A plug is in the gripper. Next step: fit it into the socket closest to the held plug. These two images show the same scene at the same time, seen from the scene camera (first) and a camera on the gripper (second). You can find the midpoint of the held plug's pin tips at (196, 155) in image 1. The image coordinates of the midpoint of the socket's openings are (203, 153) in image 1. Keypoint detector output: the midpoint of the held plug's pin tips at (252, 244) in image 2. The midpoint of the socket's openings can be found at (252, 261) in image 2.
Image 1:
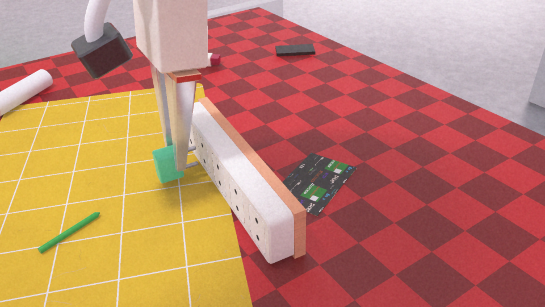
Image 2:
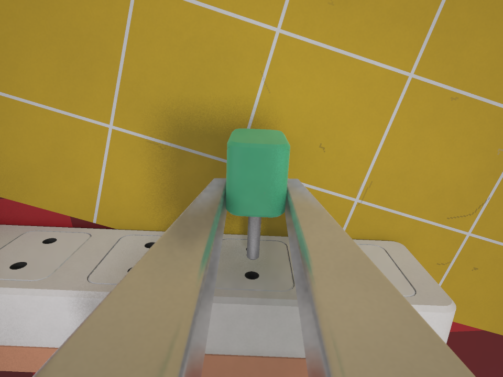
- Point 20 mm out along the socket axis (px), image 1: (184, 159)
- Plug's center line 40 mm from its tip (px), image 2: (258, 139)
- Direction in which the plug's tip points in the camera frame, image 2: [-0.05, 0.95, 0.31]
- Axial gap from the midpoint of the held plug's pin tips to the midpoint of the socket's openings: 7.3 mm
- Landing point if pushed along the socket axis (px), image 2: (252, 261)
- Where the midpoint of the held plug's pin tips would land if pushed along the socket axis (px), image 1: (203, 153)
